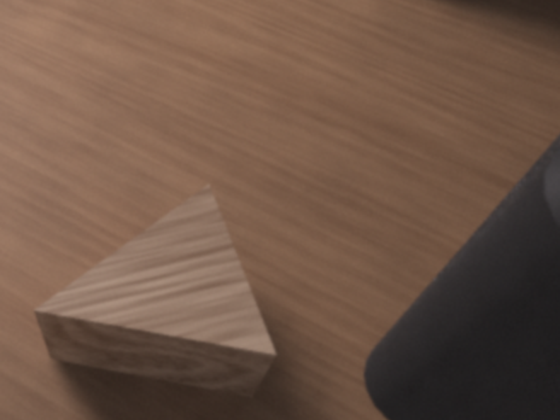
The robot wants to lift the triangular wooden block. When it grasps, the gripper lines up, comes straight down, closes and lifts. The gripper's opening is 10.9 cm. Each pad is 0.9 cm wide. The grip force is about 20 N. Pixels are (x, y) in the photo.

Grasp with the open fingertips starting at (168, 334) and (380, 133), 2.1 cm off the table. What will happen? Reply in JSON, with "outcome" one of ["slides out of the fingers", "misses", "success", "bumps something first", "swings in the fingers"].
{"outcome": "bumps something first"}
